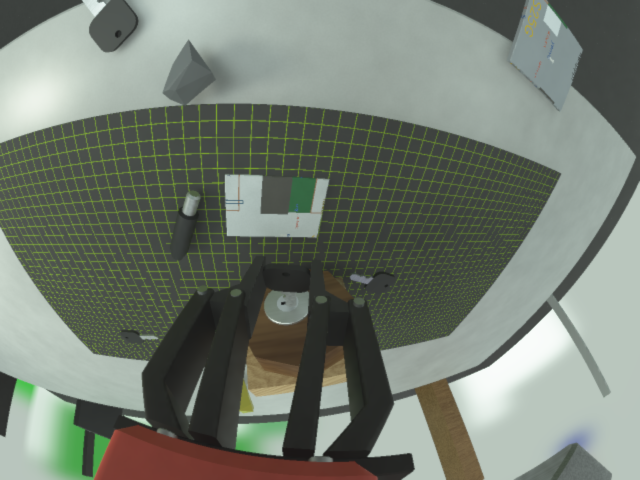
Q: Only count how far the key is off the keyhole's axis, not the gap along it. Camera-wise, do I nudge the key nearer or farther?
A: farther
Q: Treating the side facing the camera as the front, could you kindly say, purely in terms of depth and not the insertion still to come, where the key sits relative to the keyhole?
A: In front of it
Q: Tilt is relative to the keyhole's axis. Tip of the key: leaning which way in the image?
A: Left
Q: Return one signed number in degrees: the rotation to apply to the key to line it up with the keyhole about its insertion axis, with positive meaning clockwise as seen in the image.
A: -13
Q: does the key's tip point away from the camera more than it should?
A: yes
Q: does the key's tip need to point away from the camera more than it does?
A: no
